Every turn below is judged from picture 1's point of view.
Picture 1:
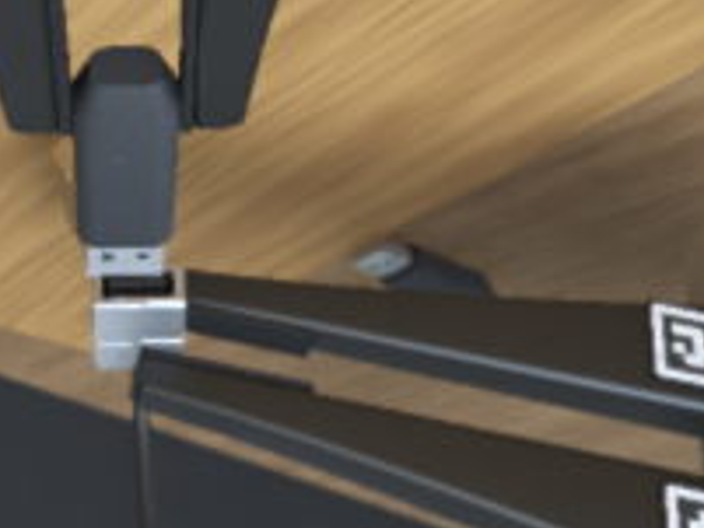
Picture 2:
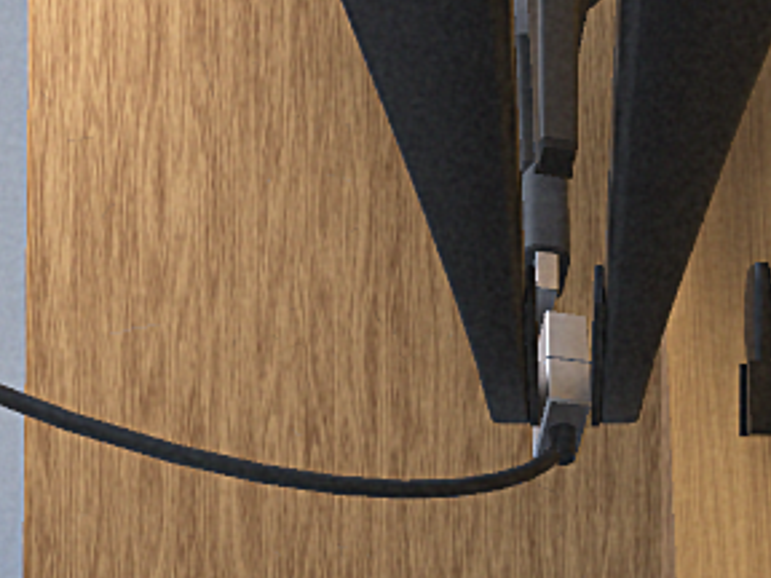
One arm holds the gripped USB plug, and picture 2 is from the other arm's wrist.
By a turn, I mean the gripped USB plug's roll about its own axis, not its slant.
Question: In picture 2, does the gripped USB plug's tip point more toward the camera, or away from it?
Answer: Toward
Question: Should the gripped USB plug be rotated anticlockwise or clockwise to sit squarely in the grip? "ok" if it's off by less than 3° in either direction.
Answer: ok
